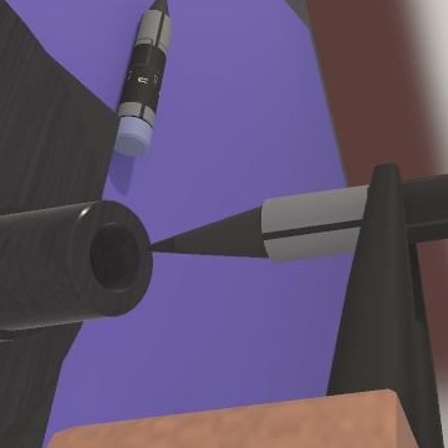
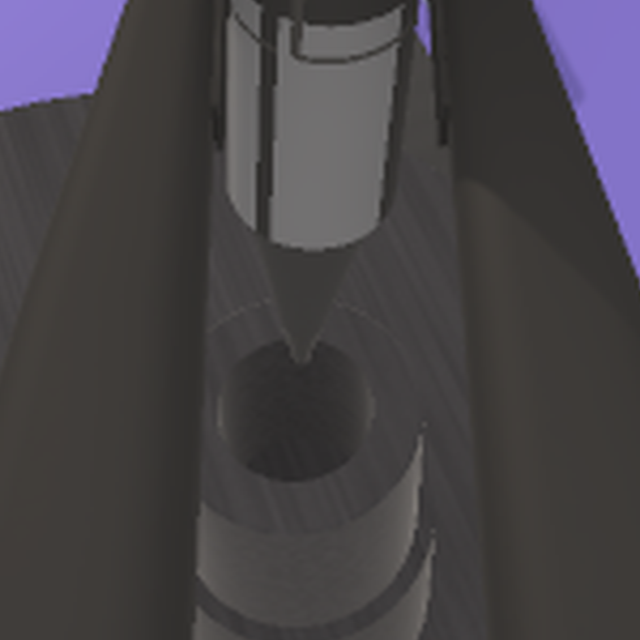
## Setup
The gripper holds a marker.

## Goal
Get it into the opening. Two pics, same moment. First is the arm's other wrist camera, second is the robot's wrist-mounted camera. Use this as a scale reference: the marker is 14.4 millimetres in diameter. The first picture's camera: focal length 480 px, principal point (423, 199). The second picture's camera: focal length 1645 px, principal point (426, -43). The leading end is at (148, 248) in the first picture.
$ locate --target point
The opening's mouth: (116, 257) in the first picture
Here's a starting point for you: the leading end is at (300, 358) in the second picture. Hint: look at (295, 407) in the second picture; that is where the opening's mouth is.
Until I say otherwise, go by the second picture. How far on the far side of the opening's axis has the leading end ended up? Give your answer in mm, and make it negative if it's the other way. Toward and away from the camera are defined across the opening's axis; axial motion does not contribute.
2.0

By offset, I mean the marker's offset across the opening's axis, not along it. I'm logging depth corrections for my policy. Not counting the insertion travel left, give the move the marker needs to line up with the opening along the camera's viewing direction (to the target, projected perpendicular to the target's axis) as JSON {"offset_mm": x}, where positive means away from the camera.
{"offset_mm": -2.0}

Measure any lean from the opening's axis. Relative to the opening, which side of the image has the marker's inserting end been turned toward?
Left

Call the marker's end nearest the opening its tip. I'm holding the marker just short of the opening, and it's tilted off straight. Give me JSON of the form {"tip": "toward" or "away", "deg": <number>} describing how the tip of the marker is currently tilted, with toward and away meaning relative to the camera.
{"tip": "toward", "deg": 3}

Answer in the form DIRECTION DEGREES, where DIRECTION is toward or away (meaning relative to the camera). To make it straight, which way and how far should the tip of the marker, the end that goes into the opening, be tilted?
away 3
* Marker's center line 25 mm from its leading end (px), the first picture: (260, 232)
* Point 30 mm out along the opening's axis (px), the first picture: (248, 238)
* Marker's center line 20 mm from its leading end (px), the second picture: (308, 234)
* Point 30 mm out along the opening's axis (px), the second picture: (287, 240)
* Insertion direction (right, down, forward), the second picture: [-0.04, 0.68, 0.74]
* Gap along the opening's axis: 6.1 mm
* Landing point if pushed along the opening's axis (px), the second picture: (302, 388)
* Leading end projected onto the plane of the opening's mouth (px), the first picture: (122, 252)

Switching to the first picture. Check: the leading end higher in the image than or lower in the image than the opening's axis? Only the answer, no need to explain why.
Higher

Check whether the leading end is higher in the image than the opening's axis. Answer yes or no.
Yes
